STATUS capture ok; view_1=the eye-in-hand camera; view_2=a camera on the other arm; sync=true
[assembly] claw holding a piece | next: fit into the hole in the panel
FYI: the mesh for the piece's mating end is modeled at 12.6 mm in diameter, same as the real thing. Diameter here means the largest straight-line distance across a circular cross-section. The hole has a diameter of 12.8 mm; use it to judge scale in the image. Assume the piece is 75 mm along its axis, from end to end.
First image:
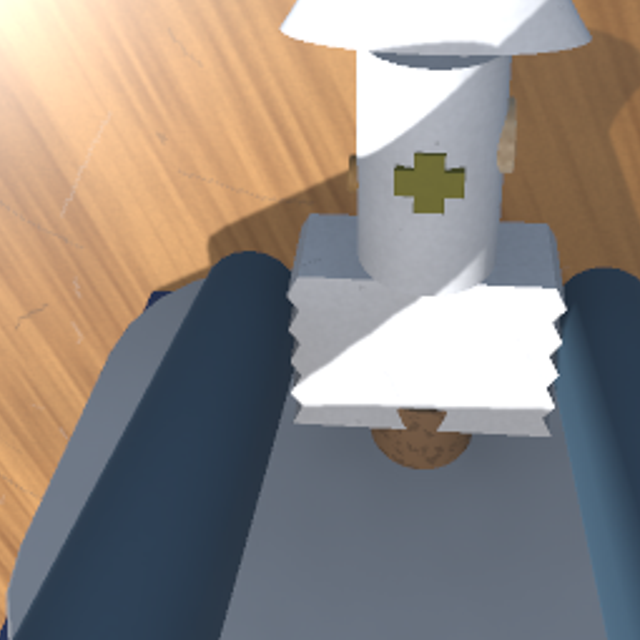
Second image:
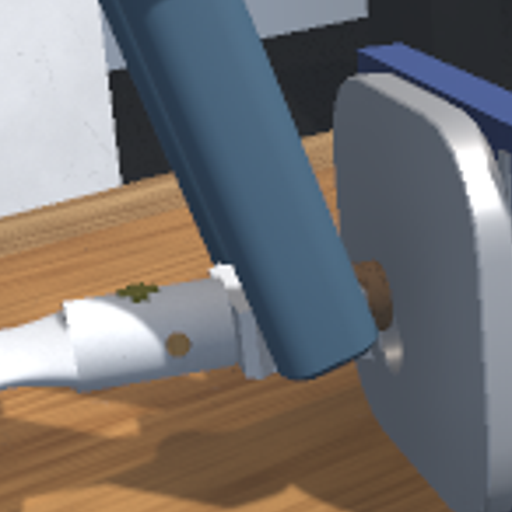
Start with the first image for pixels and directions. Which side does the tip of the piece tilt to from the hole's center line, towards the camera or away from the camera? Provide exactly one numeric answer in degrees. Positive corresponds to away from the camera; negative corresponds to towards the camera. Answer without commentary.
0
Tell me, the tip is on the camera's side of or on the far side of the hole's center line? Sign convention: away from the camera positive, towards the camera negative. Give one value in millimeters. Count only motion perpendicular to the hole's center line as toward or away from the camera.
-8.2
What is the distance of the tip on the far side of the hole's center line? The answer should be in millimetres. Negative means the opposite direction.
-8.2
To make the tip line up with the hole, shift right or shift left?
Right
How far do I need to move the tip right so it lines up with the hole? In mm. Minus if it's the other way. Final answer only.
1.6
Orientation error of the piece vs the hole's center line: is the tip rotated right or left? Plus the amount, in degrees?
Left, 2°
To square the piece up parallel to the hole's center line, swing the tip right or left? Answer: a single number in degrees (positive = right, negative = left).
2
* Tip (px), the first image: (421, 429)
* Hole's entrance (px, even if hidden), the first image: (433, 384)
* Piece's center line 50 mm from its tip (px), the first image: (432, 76)
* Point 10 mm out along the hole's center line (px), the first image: (432, 326)
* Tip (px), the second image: (382, 294)
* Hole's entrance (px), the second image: (388, 335)
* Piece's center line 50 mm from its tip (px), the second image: (98, 342)
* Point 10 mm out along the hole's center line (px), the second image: (334, 346)
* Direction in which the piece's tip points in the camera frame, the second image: [0.97, -0.15, 0.21]
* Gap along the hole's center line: 0.9 mm
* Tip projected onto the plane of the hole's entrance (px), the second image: (387, 293)
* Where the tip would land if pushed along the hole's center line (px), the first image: (421, 434)
